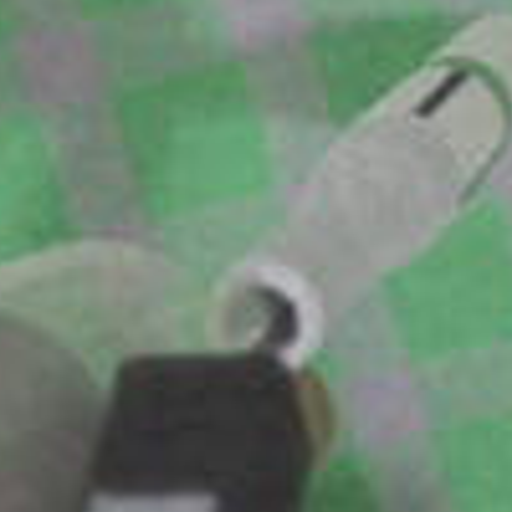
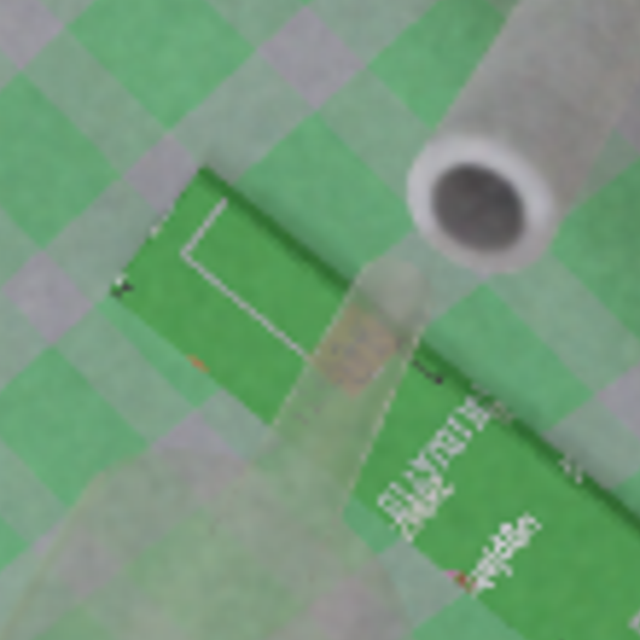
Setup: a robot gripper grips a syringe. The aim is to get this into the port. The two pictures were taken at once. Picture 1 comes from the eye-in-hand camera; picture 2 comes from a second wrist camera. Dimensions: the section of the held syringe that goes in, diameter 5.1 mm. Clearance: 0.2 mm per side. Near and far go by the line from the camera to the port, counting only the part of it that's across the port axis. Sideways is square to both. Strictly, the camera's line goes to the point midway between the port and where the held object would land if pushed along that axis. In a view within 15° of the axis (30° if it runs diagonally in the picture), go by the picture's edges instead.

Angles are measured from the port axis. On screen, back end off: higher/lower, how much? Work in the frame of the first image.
Higher, 3.6°

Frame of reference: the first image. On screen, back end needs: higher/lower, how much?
Lower, 3.6°

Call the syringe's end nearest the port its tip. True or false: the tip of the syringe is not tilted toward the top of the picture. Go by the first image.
True

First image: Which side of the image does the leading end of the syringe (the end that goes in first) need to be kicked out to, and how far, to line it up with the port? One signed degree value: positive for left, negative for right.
5.6°

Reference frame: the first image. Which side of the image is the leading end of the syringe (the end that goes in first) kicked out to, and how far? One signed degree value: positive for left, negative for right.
-5.6°

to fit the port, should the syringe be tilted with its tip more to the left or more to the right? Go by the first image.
left

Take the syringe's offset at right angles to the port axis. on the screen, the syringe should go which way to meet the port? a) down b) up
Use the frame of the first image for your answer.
a
